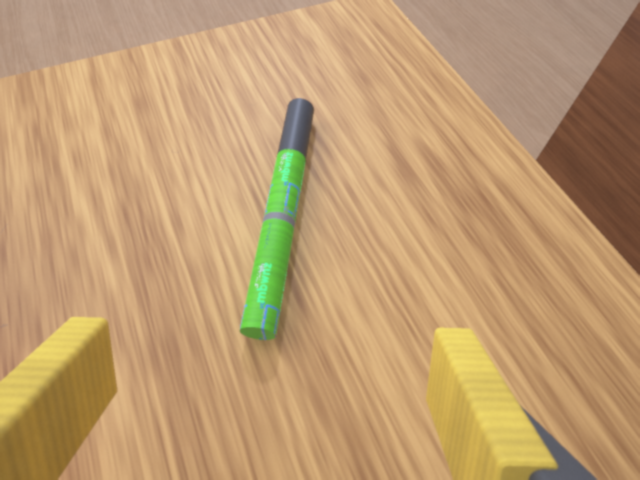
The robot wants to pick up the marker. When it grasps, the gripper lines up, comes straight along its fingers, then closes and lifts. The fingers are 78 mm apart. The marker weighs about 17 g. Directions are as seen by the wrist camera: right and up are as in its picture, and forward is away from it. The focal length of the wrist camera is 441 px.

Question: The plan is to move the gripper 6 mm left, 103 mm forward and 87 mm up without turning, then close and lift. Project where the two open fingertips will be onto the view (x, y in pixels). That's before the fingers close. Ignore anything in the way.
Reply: [201, 119] and [364, 124]

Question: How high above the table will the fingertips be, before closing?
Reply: 41 mm

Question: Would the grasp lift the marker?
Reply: No

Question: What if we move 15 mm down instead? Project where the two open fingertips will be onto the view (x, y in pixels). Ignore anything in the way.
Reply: [113, 416] and [429, 425]

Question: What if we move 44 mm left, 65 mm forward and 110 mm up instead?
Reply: [78, 33] and [277, 40]

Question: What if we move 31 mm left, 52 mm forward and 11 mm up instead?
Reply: [95, 287] and [309, 294]

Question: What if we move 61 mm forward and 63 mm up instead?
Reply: [188, 151] and [390, 157]

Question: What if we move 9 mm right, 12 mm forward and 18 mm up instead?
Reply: [168, 277] and [453, 286]

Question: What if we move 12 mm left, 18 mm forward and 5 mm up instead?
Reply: [100, 322] and [371, 330]

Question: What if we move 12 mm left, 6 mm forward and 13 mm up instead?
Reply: [79, 298] and [378, 307]
